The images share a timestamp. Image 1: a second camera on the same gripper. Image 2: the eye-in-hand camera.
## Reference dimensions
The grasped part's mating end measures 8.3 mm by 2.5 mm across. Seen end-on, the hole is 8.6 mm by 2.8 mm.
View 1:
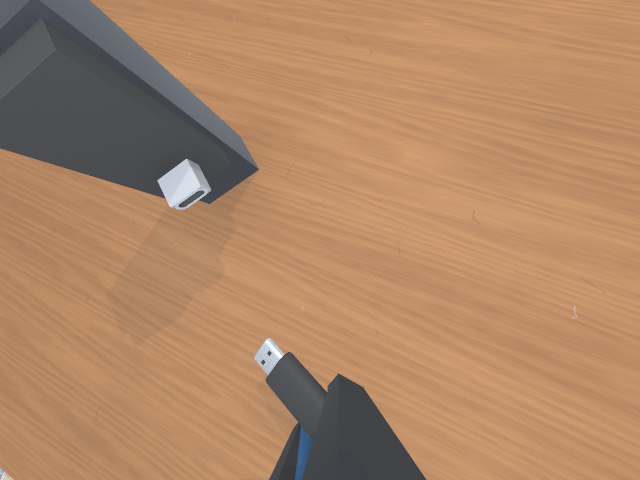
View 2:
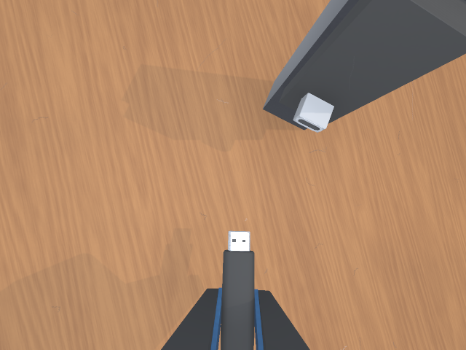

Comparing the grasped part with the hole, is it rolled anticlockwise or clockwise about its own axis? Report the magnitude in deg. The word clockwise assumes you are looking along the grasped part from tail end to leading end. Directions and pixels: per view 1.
13° anticlockwise
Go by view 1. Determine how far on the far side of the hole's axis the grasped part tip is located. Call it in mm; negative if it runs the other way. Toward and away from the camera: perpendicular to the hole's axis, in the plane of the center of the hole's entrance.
12
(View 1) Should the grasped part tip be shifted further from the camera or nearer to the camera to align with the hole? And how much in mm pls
12 mm nearer
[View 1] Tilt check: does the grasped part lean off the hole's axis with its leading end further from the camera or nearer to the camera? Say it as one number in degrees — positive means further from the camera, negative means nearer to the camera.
18
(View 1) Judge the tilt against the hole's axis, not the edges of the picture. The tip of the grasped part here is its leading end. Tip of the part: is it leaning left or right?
Left.
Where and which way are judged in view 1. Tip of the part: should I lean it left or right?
Right.
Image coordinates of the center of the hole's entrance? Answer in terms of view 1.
(191, 199)
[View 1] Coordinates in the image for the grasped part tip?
(261, 347)
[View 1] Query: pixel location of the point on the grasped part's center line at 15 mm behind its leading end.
(297, 388)
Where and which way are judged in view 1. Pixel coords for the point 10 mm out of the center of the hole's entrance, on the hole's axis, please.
(206, 228)
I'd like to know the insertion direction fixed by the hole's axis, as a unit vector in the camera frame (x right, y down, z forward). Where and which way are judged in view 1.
[-0.50, -0.85, 0.19]
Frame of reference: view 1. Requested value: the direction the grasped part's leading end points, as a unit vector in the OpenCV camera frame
[-0.71, -0.60, 0.37]
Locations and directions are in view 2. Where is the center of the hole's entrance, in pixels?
(308, 124)
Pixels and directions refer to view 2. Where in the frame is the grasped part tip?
(239, 231)
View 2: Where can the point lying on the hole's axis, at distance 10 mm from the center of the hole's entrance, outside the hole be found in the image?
(299, 149)
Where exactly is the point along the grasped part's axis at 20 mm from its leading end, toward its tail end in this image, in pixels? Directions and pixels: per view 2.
(238, 289)
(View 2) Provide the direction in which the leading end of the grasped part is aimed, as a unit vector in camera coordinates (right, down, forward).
[0.03, -0.97, 0.22]
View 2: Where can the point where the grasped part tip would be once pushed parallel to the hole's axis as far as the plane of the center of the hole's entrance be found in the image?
(281, 126)
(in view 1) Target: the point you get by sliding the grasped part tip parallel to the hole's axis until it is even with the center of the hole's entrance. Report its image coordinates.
(197, 217)
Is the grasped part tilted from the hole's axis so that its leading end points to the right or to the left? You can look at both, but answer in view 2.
left
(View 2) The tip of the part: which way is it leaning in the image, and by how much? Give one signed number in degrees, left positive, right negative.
22°
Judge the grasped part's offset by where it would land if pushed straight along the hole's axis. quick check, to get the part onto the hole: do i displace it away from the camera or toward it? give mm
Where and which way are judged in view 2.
toward the camera, 8 mm
